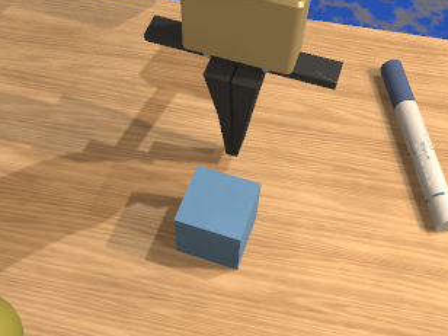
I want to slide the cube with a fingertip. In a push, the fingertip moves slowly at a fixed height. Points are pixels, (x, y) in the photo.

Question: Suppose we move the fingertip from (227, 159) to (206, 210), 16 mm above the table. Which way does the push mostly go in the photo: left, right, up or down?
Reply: down

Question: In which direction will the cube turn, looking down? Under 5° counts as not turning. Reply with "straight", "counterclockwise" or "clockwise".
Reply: counterclockwise
